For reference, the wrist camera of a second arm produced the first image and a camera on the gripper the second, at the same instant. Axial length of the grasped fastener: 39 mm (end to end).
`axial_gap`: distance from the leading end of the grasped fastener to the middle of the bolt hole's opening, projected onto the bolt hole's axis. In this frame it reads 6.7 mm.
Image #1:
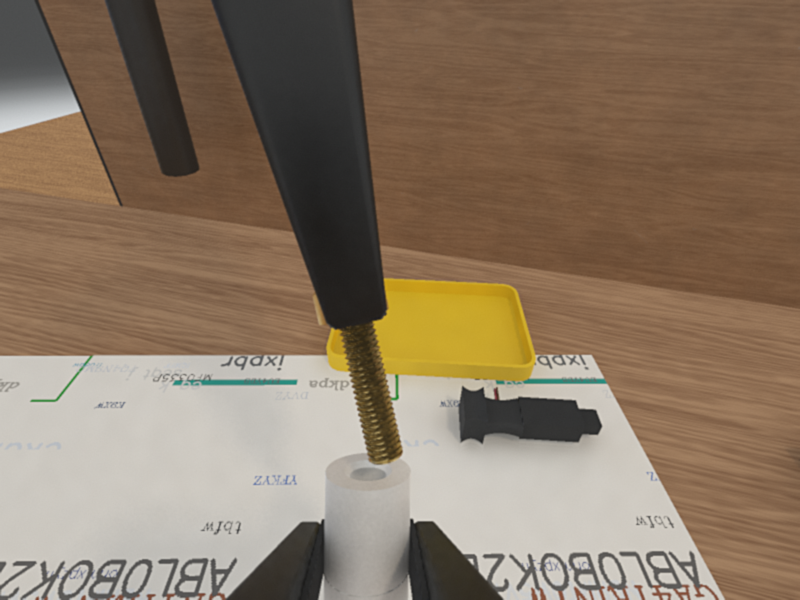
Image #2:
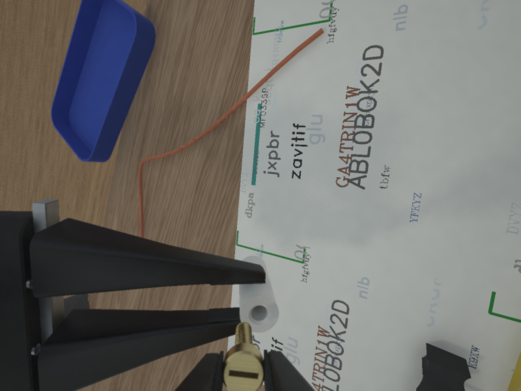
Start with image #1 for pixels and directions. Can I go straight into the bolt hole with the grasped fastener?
Not yet. Tilt the grasped fastener's tail end 13° right and 3° away from the camera, pivoting on its tip. Move the grasped fastener 4 mm left and 8 mm away from the camera. Then slide it straight in.
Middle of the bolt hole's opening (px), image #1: (368, 469)
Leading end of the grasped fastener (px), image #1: (386, 456)
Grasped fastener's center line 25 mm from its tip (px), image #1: (361, 346)
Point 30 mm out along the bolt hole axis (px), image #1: (370, 345)
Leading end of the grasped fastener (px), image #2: (243, 329)
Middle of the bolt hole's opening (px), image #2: (259, 314)
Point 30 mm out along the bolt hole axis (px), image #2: (266, 357)
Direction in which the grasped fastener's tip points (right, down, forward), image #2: [-0.06, 0.09, 0.99]
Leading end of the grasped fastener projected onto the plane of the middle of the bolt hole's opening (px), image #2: (243, 321)
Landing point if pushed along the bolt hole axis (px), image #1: (385, 486)
